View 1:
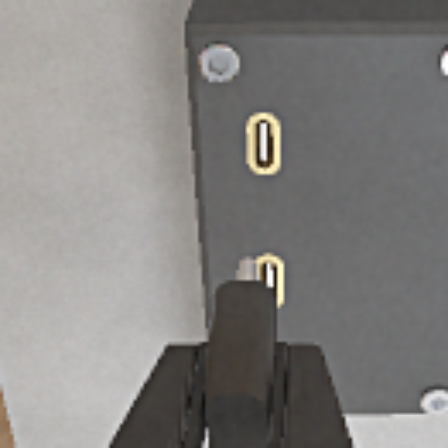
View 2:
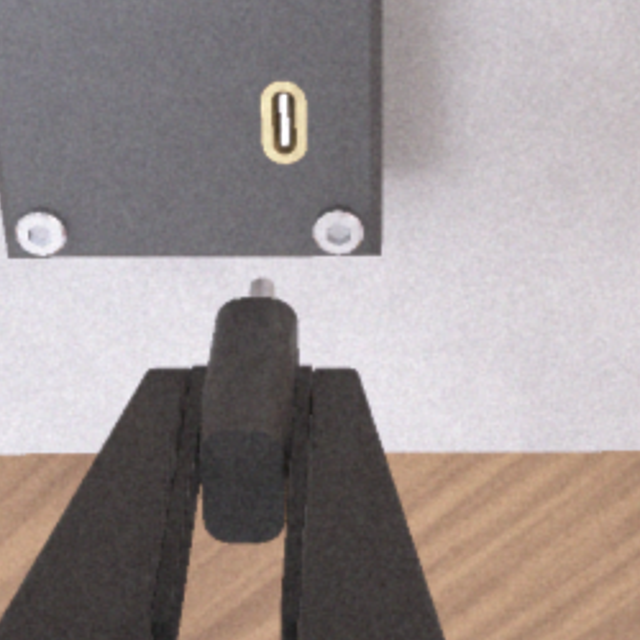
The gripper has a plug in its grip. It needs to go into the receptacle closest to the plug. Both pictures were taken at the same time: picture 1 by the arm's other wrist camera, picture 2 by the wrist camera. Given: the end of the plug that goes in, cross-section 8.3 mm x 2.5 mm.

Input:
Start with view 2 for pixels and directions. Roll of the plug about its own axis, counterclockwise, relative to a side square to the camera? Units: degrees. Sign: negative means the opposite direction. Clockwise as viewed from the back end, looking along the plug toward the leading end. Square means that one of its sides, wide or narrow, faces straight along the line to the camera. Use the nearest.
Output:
8
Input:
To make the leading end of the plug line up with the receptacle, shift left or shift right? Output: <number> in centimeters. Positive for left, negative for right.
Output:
-0.01
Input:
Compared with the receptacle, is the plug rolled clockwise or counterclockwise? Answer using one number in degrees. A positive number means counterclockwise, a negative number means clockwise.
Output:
0
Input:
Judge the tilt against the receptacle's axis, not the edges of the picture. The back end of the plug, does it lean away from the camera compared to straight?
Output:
No
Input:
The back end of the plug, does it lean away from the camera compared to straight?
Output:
No
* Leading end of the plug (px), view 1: [249, 283]
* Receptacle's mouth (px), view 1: [263, 144]
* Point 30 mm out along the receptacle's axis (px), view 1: [253, 242]
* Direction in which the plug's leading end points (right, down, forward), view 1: [0.00, -0.55, 0.84]
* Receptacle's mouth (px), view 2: [284, 122]
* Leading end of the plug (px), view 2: [263, 313]
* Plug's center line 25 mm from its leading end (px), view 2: [243, 477]
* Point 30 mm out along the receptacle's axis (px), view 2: [270, 257]
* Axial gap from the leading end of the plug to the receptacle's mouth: 4.00 cm
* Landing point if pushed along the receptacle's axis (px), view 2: [283, 122]
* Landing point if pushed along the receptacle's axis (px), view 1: [264, 144]
